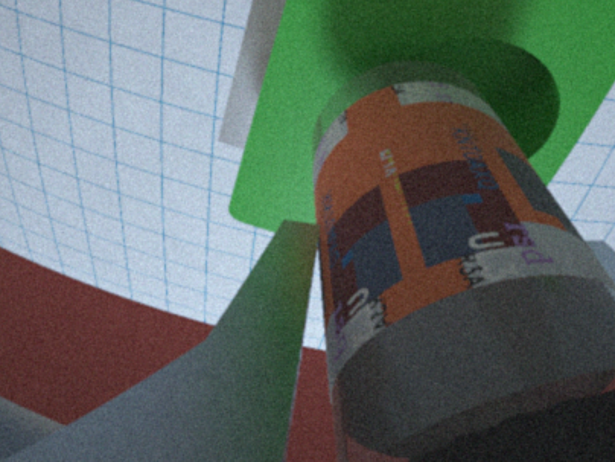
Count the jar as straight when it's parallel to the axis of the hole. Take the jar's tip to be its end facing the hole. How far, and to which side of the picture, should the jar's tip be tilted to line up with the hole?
12° to the right
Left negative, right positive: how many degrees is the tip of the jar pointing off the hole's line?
-12°
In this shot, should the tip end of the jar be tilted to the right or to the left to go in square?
It should be tilted to the right.
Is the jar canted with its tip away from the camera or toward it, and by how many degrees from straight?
Tip away from the camera, 11°
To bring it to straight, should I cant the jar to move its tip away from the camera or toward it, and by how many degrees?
Tip toward the camera, 11°
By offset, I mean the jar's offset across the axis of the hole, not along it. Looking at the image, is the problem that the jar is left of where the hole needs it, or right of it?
It's left of it.
